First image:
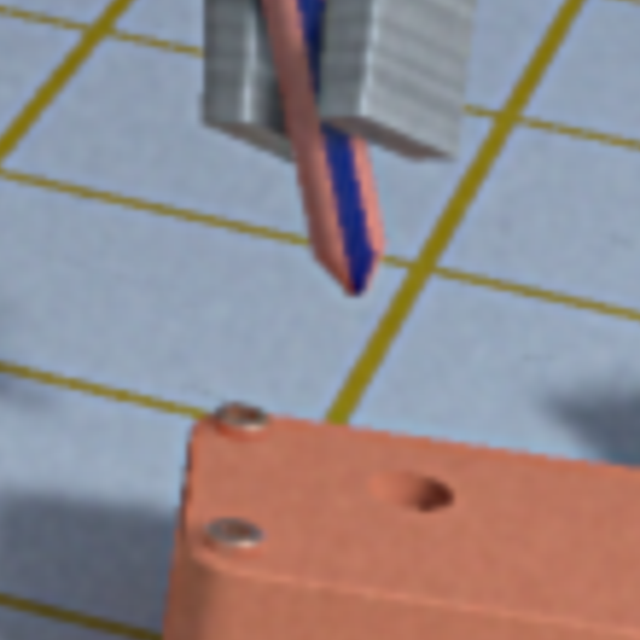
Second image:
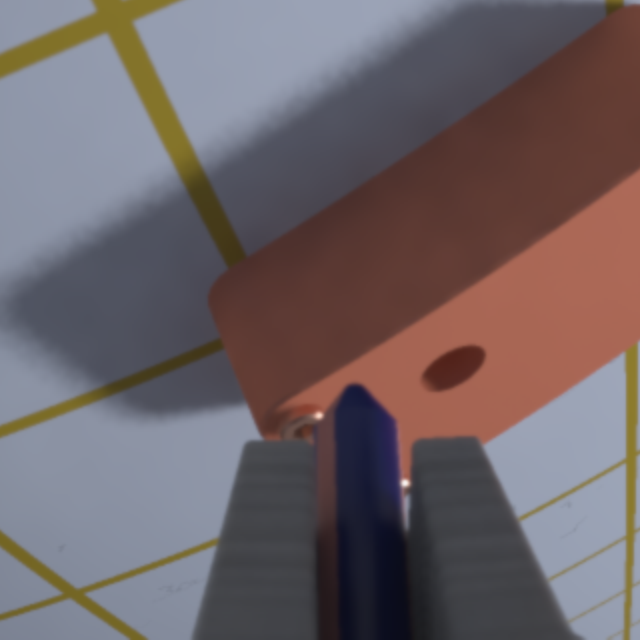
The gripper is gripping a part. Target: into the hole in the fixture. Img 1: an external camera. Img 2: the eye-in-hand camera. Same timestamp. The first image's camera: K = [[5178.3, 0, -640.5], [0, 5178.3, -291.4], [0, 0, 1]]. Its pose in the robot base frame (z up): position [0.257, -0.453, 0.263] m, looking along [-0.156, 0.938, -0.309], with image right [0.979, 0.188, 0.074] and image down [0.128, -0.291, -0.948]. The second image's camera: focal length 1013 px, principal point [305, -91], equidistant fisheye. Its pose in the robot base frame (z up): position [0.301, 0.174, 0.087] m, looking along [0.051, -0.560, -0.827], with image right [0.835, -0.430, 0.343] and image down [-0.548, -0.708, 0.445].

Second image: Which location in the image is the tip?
[354, 389]

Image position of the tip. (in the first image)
[357, 293]

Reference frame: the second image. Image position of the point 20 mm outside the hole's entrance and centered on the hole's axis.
[528, 492]

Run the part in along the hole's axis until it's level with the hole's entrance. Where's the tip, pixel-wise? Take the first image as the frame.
[344, 380]

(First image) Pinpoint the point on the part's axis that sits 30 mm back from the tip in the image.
[307, 30]

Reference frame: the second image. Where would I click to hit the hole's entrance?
[453, 369]

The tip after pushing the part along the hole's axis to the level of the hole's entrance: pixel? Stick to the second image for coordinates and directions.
[317, 314]

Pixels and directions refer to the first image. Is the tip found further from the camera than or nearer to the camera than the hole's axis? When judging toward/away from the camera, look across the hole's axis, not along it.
further

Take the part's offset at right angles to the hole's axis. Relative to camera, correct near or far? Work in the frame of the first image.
Near

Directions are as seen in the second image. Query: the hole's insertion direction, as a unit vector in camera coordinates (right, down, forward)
[-0.34, -0.45, 0.83]

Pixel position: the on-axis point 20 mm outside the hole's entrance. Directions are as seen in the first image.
[437, 319]

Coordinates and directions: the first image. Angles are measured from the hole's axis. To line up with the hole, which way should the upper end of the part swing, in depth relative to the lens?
Toward the lens

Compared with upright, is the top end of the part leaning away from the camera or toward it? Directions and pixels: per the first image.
away

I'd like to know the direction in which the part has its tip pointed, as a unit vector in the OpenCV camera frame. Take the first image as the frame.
[0.20, 0.97, 0.10]

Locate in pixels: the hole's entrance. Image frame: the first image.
[411, 491]

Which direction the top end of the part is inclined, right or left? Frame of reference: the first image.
It is inclined to the left.

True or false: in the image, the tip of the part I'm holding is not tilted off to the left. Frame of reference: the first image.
True

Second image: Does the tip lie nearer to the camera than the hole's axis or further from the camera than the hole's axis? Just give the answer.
nearer

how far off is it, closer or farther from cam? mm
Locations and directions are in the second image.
closer, 24.6 mm
